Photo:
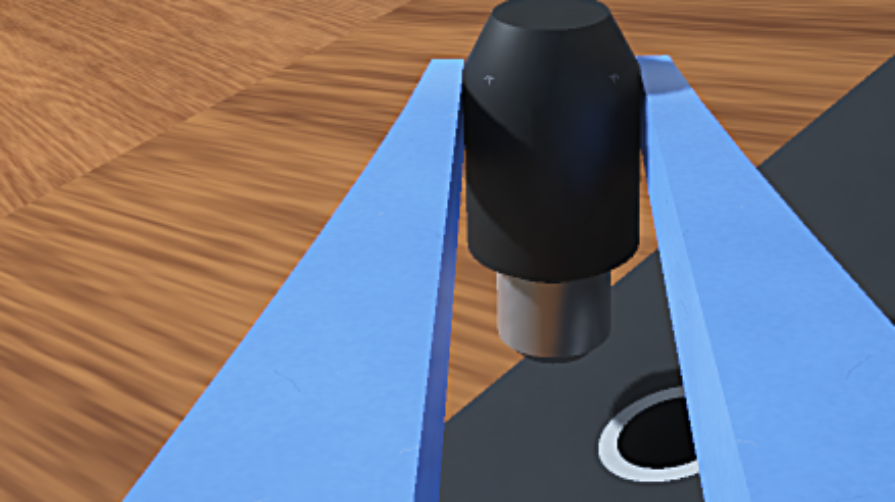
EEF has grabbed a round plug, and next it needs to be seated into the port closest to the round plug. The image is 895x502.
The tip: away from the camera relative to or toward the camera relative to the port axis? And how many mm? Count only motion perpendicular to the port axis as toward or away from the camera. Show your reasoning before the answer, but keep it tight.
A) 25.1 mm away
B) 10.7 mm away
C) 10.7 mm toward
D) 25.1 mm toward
Tip at (554, 343), port at (674, 431)
Gap along the axis ≈ 10.3 mm
Pushed straight in, it lands at (577, 412)
Its miss has a component of 48.0 px away from the camera
Scale that way ≈ 4.5 px/mm
Offset = 48.0 / 4.5 = 10.7 mm
Answer: B
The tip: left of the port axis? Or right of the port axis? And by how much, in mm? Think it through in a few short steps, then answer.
Tip at (554, 343), port at (674, 431)
Gap along the axis ≈ 10.3 mm
Pushed straight in, it lands at (577, 412)
Its miss has a component of 86.9 px left
Scale that way ≈ 8.19 px/mm
Offset = 86.9 / 8.19 = 10.6 mm
Answer: left, 10.6 mm
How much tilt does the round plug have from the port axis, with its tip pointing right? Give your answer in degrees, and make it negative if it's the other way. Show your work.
Tip at (554, 343)
30 mm back along its center line: (552, 116)
If it were straight, that would be at (483, 126)
The difference has a component of 68.0 px right
At about 8.58 px/mm, that's 68.0 / 8.58 = 7.9 mm
Its upper end leans asin(7.9 / 30) = 15° that way, so its tip points left
Answer: -15
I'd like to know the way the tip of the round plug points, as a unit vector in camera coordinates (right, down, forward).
[0.01, 0.94, 0.34]
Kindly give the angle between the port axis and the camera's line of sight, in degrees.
57°
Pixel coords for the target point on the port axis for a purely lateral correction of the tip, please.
(652, 358)
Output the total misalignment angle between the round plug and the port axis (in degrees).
15°
